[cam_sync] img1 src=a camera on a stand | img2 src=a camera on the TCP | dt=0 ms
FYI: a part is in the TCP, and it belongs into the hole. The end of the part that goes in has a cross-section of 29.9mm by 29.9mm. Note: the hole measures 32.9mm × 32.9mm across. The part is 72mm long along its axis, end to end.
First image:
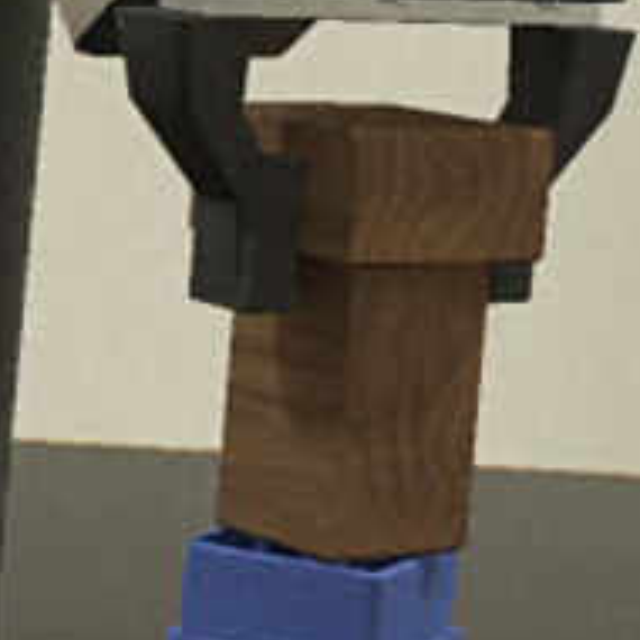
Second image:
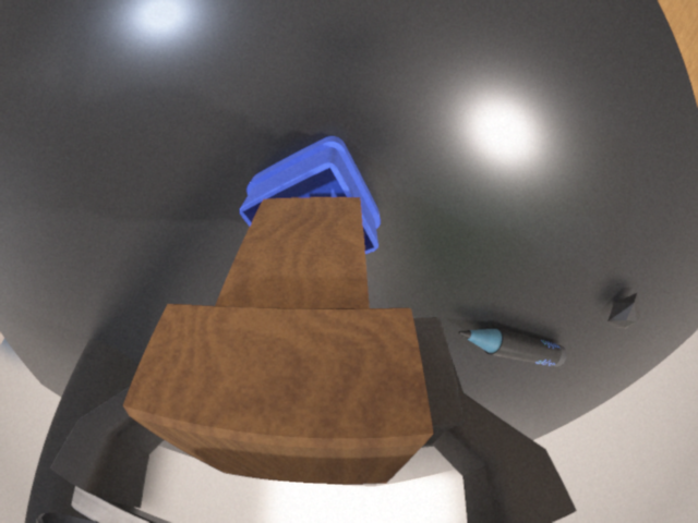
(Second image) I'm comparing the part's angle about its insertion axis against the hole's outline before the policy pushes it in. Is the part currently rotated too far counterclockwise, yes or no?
No.

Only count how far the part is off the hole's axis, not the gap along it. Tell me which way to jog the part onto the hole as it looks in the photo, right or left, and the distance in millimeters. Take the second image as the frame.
Left, 2.0 millimeters

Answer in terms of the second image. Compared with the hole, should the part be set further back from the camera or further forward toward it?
Further forward

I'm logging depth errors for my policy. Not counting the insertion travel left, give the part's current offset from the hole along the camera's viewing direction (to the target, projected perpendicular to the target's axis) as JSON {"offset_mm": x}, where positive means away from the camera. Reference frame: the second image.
{"offset_mm": 1.9}
